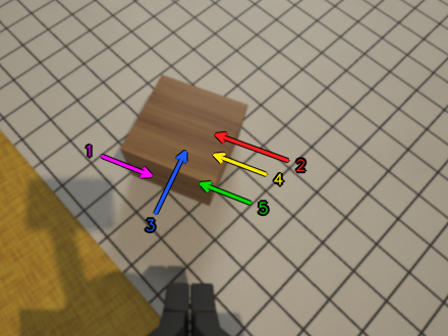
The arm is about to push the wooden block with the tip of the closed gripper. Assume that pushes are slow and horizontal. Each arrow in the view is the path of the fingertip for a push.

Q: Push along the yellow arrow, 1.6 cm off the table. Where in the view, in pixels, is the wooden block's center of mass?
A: [186, 142]

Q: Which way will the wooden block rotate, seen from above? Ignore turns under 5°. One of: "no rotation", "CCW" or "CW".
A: no rotation
